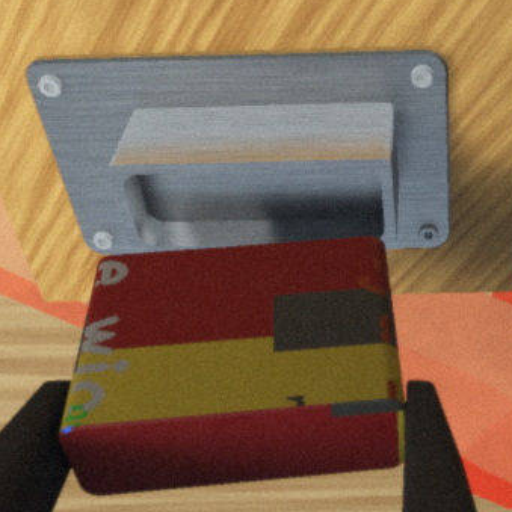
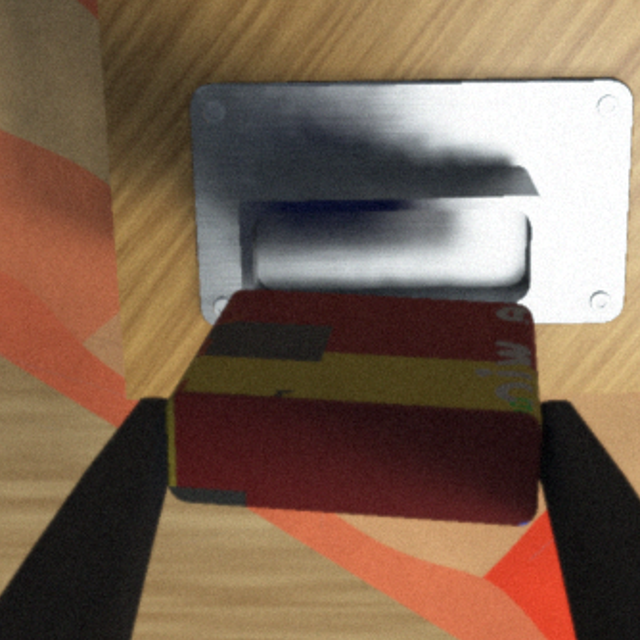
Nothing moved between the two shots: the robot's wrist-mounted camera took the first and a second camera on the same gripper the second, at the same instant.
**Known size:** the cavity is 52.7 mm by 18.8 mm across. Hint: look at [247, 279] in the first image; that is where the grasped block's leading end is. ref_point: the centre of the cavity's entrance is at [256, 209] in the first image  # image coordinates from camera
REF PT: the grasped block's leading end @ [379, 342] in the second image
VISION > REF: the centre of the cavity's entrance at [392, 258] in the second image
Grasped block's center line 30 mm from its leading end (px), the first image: [242, 403]
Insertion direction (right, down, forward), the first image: [0.00, -0.68, 0.73]
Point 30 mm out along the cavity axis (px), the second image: [396, 321]
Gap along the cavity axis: 27.9 mm
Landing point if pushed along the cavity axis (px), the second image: [377, 281]
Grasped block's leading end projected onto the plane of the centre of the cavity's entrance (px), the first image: [267, 190]

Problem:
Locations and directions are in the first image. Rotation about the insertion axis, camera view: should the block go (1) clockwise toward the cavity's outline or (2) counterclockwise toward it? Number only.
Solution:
2

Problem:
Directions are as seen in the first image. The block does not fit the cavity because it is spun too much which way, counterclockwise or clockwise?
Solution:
clockwise

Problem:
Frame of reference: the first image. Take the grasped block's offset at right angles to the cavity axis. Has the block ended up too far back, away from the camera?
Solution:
No

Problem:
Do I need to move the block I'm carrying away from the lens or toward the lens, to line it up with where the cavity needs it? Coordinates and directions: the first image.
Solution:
I need to move it away from the lens.

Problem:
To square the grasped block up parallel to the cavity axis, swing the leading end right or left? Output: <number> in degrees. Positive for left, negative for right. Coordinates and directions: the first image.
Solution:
-6

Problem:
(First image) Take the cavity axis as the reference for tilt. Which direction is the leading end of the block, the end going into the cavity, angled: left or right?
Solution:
left

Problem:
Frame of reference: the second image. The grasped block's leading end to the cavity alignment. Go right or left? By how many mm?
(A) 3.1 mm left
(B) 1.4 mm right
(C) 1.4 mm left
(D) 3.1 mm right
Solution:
D

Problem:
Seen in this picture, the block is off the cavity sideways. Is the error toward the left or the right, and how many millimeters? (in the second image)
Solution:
Toward the left, 3.1 mm
